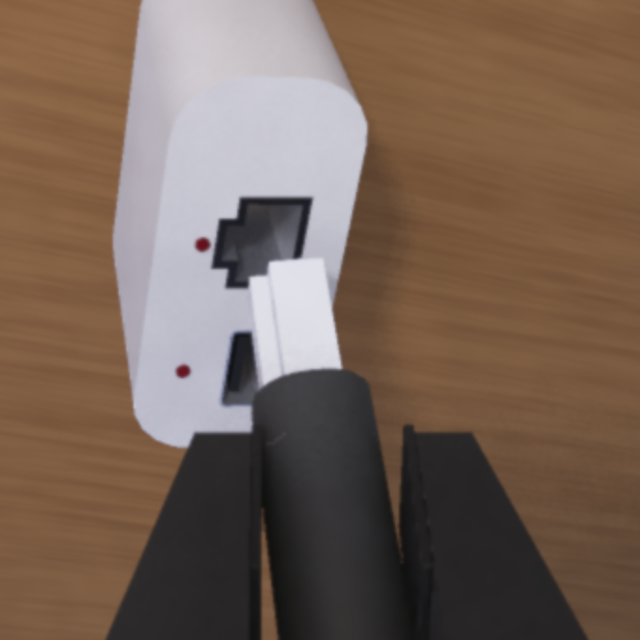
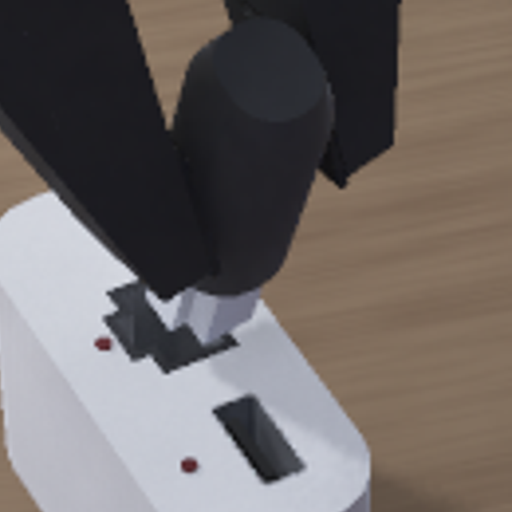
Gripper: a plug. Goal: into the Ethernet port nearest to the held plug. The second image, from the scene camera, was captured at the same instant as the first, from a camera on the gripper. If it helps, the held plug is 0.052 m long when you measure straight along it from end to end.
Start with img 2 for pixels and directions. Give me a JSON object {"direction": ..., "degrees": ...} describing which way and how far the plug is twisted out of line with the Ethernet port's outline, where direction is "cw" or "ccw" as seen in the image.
{"direction": "ccw", "degrees": 8}
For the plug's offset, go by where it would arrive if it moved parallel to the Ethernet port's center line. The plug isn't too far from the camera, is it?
No, it isn't.
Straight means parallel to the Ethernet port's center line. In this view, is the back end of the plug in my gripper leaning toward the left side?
No
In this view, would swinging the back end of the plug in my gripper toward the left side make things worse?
No
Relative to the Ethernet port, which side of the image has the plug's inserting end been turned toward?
Left
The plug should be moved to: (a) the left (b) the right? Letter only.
a
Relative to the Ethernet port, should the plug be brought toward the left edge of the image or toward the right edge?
It should be brought toward the left edge.
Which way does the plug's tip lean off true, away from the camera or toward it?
Away
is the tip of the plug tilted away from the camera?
yes
